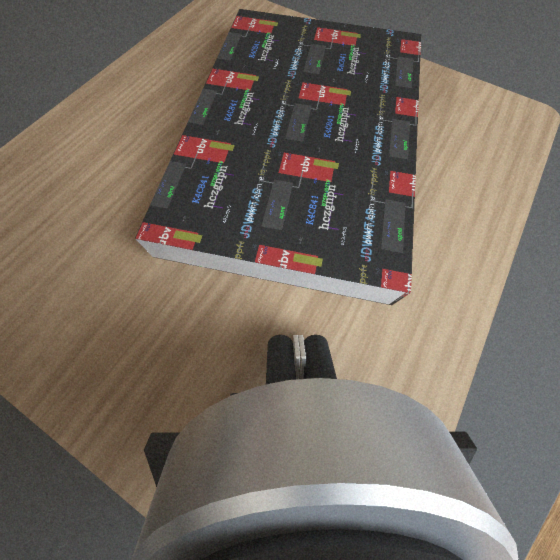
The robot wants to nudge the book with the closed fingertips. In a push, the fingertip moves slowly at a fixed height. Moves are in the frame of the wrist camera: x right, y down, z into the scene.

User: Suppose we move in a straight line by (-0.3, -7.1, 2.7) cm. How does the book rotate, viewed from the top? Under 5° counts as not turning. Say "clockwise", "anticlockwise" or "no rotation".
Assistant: no rotation

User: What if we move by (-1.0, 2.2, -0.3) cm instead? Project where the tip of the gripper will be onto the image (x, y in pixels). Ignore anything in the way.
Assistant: (277, 400)

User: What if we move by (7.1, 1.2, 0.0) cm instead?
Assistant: (446, 376)

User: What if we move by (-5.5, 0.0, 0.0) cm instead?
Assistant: (183, 351)

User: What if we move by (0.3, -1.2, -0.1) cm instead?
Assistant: (304, 327)

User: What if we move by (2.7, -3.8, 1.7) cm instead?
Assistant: (344, 272)

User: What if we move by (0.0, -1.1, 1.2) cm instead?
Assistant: (295, 323)
